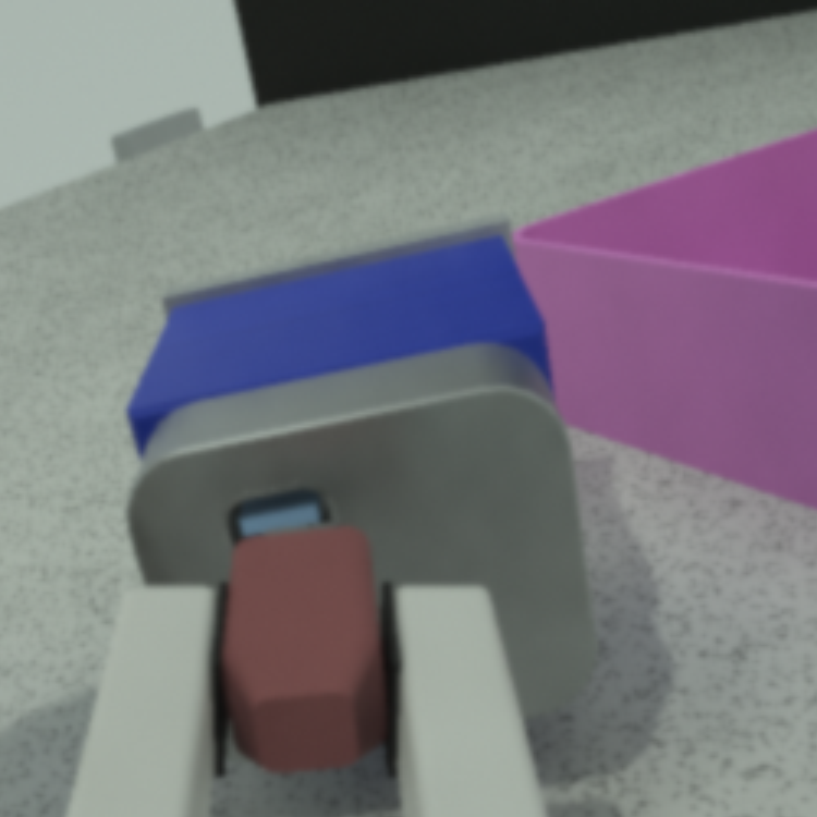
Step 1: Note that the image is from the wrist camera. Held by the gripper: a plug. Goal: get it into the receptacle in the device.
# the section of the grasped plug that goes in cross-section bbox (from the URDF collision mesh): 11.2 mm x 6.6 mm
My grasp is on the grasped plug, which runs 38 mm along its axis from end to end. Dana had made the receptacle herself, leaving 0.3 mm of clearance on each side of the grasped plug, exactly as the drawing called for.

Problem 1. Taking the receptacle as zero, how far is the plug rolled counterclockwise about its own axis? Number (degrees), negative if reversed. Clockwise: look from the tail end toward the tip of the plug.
-5

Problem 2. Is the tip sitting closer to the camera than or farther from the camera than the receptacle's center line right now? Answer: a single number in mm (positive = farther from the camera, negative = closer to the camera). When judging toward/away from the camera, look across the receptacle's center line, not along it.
-0.5

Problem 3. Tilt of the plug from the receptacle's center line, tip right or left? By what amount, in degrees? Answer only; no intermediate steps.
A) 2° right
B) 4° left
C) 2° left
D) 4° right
C

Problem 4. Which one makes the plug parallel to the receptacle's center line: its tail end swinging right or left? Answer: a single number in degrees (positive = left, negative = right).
2

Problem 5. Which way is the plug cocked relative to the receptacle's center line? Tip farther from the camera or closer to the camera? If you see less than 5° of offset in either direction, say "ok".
ok

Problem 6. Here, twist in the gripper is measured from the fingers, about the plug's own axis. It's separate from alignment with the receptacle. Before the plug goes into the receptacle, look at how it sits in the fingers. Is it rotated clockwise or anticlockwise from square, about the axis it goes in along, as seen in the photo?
It's rotated anticlockwise from square.
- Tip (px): (305, 552)
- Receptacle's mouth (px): (279, 523)
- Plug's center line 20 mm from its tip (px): (305, 637)
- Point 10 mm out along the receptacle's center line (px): (275, 558)
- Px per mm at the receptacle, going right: 8.8
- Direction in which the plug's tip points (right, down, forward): [0.02, -0.50, 0.86]
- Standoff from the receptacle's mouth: 8.6 mm
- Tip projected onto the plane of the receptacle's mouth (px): (307, 522)
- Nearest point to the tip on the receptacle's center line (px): (275, 553)
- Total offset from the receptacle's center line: 3.2 mm
